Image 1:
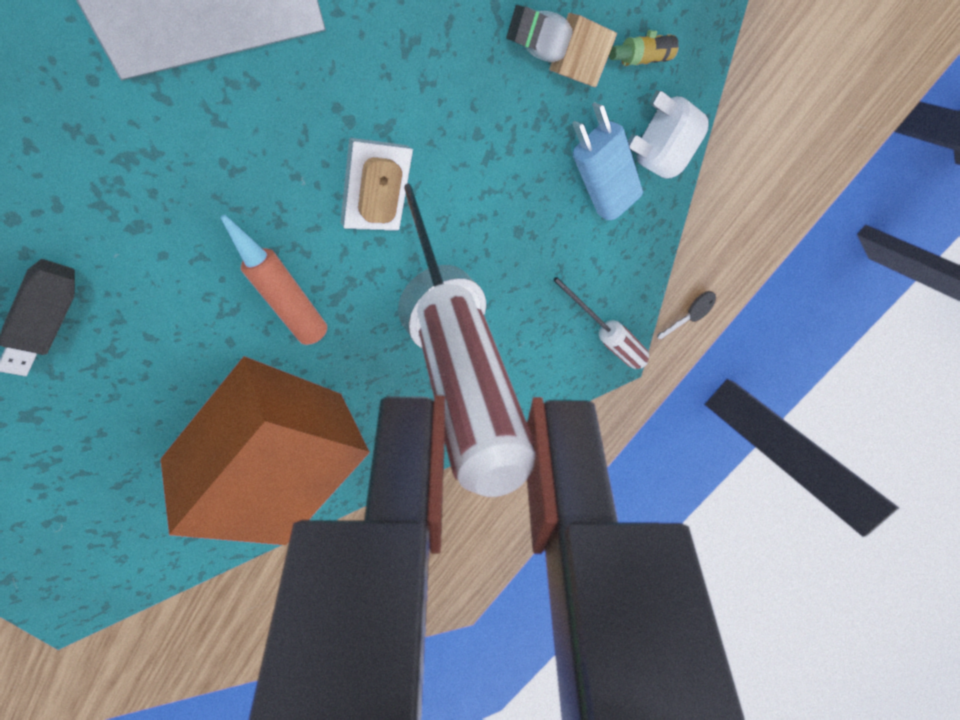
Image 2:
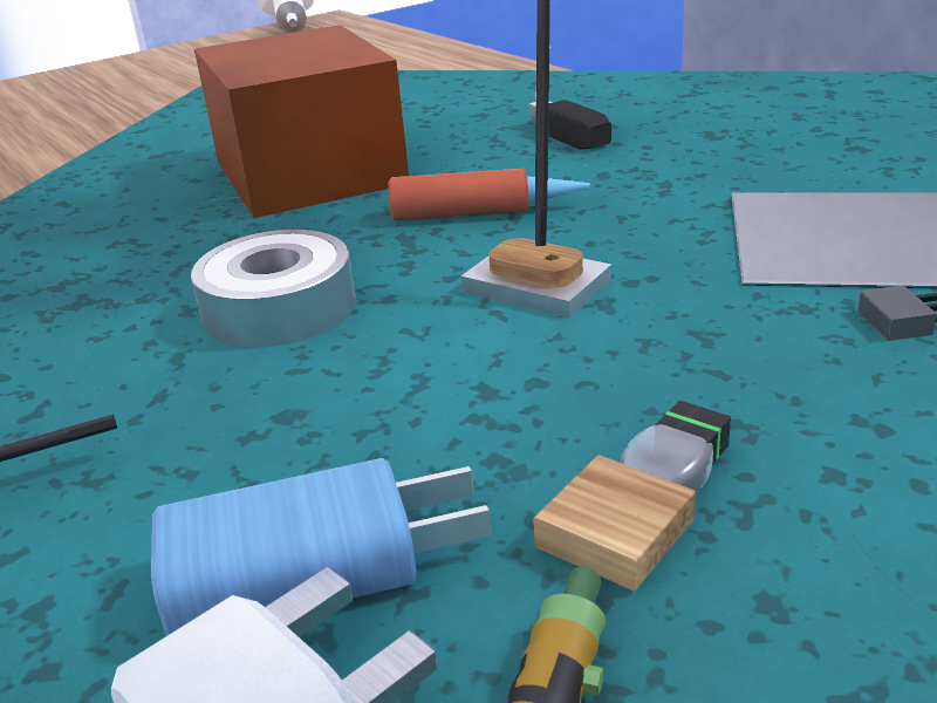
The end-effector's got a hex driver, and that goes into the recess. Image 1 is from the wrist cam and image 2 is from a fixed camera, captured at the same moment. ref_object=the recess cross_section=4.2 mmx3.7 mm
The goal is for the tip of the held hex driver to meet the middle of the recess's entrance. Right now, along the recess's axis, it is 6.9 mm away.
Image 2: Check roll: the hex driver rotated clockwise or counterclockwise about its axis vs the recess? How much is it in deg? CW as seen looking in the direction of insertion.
Can't tell exactly from this view: probably between 13° clockwise and 16° counterclockwise. A closer look or another angle would help.
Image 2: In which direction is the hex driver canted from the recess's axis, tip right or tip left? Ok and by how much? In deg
left, 3°
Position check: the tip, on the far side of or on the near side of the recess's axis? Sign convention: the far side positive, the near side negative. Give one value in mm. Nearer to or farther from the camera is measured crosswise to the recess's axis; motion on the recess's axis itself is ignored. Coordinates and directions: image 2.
-7
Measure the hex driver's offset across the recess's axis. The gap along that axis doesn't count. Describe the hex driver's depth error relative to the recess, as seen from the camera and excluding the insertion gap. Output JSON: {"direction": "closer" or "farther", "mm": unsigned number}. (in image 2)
{"direction": "closer", "mm": 7}
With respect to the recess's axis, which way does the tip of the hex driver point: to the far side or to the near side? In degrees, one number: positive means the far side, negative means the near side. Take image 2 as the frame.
-15
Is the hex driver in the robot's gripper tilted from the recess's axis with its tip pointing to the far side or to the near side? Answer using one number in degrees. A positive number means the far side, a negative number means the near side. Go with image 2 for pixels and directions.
-15
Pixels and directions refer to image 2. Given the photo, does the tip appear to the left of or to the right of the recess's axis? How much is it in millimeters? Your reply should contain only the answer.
left, 3 mm
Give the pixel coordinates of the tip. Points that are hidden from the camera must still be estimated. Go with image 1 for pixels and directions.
[407, 186]
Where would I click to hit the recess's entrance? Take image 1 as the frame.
[383, 181]
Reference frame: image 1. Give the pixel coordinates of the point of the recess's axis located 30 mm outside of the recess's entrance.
[413, 210]
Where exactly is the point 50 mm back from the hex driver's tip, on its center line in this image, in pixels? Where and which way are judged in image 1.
[427, 249]
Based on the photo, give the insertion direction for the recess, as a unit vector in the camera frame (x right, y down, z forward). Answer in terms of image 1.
[-0.49, -0.59, 0.64]
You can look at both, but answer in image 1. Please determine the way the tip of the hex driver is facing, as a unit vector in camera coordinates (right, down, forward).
[-0.24, -0.67, 0.70]
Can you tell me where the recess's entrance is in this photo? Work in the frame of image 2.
[551, 257]
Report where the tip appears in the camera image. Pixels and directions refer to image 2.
[540, 245]
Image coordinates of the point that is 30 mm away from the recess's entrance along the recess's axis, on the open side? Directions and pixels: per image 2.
[548, 155]
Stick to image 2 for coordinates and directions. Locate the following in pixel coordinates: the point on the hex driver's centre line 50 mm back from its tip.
[543, 54]
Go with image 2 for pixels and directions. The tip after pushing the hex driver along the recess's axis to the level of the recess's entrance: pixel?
[541, 268]
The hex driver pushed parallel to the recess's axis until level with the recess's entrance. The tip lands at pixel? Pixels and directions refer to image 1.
[400, 180]
